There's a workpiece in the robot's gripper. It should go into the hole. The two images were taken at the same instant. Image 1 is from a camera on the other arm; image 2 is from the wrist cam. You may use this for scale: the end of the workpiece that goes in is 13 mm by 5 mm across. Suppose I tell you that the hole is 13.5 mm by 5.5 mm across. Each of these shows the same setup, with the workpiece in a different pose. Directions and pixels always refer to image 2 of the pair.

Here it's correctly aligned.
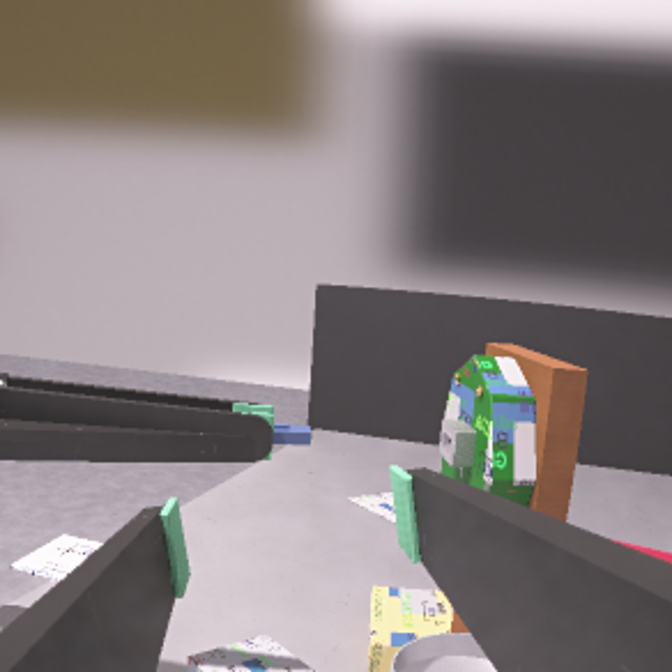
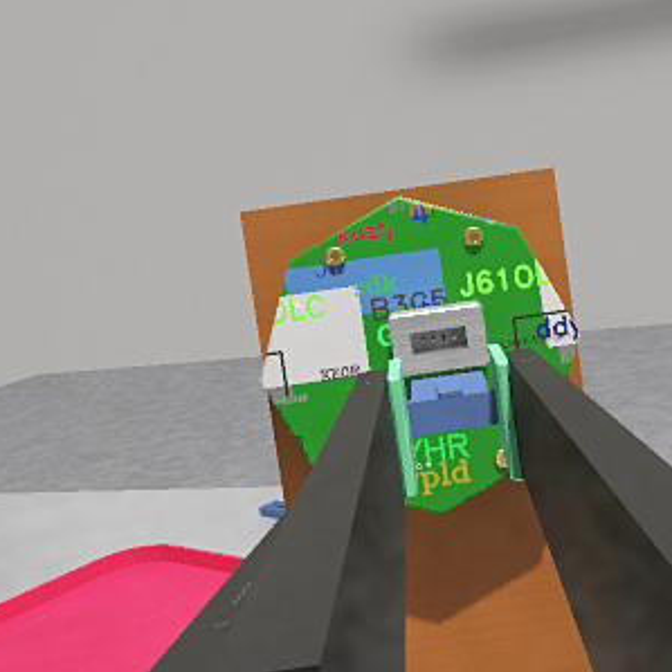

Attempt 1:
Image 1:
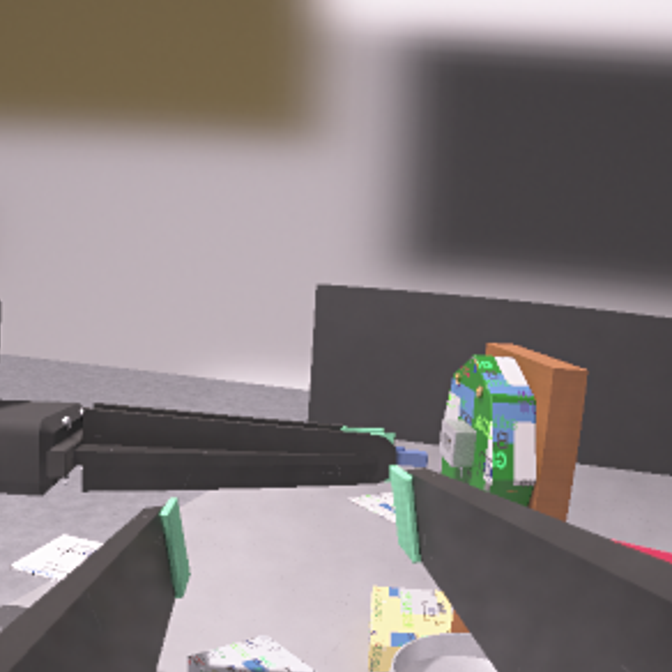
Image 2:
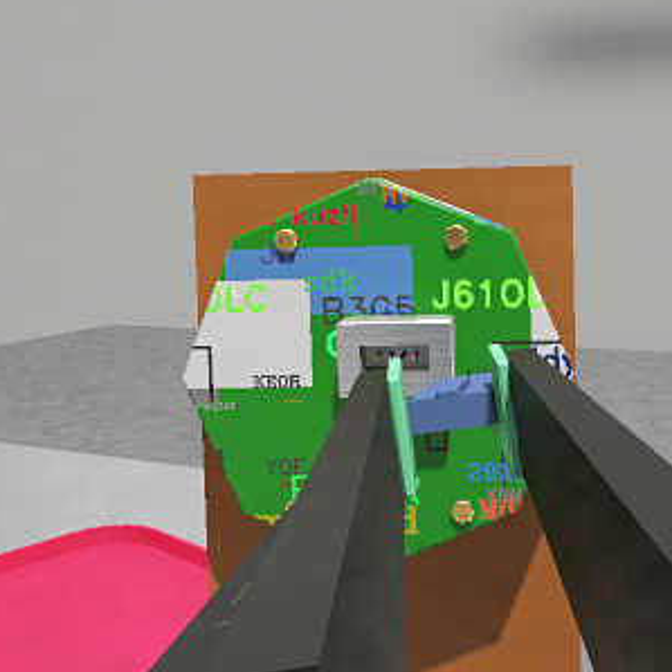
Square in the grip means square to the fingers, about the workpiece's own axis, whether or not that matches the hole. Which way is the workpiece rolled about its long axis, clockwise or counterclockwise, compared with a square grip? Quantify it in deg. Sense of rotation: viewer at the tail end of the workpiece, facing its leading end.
1.4° counterclockwise
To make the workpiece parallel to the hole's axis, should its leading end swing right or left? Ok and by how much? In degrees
8.6° left
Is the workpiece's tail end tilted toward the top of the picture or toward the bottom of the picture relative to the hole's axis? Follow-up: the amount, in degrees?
0.2° down
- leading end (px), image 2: (471, 388)
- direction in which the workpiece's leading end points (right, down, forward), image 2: [0.21, -0.06, 0.98]
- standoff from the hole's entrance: 11.3 mm

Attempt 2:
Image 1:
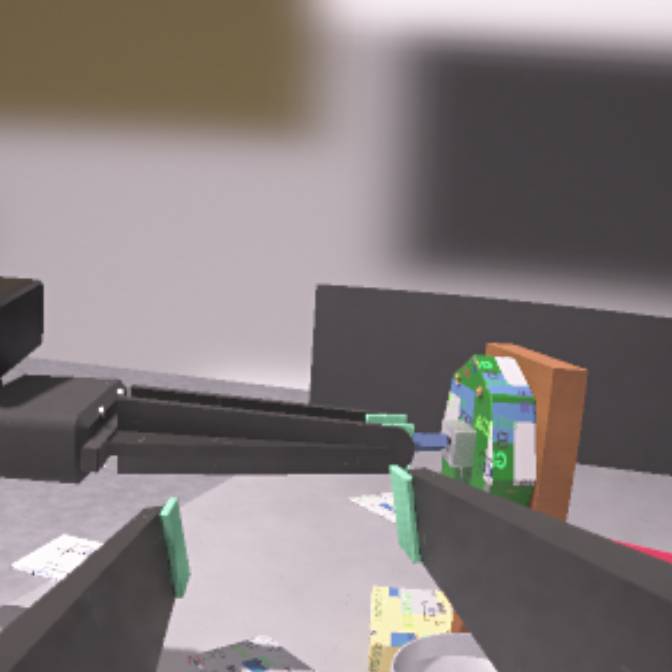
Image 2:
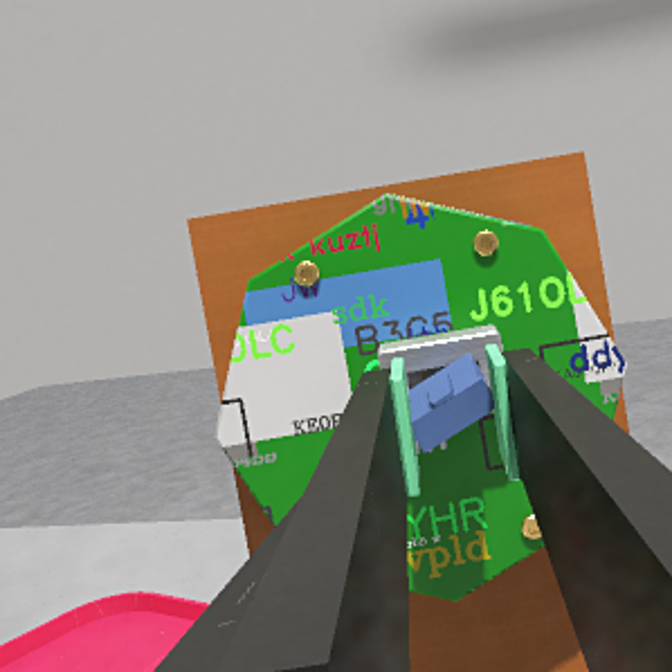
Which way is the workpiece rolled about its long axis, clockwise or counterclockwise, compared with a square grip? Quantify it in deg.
24.5° counterclockwise
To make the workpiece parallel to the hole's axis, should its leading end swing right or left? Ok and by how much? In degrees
1.3° right
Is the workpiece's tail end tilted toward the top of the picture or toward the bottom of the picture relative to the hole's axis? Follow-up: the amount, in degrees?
4.9° down
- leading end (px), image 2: (446, 382)
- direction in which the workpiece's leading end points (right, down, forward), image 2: [-0.05, -0.14, 0.99]
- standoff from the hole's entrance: 1.3 mm

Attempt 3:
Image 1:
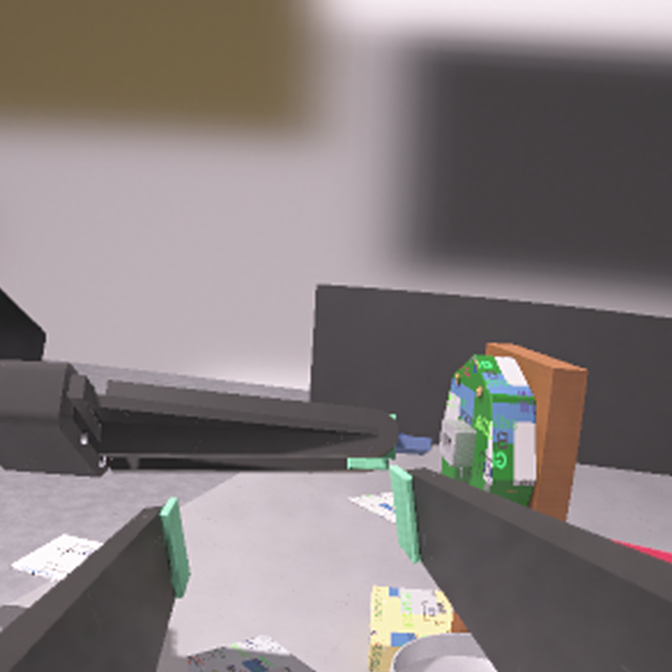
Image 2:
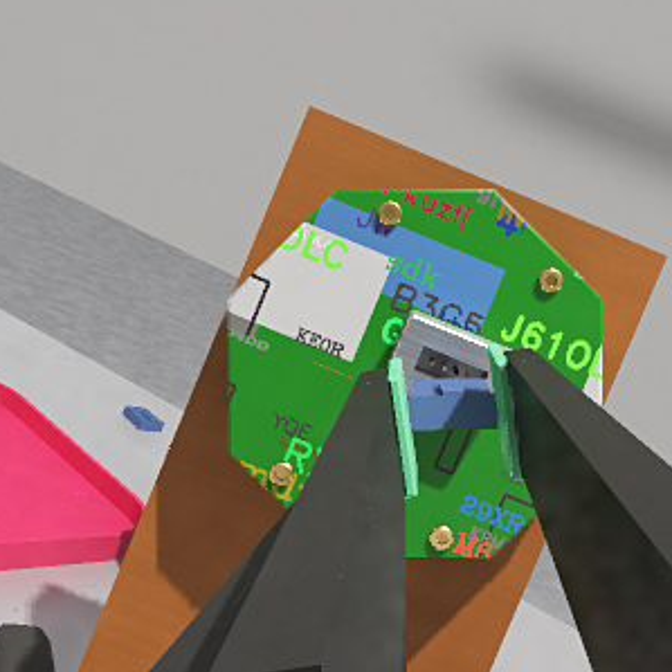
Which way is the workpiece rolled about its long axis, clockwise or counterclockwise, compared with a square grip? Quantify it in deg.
7.5° clockwise
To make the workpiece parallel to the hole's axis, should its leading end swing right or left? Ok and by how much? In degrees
0.4° left
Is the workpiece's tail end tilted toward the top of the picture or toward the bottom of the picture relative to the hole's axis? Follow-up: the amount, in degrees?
2.4° up
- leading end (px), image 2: (448, 392)
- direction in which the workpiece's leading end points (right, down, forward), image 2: [-0.02, -0.01, 1.00]
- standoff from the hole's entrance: 7.7 mm
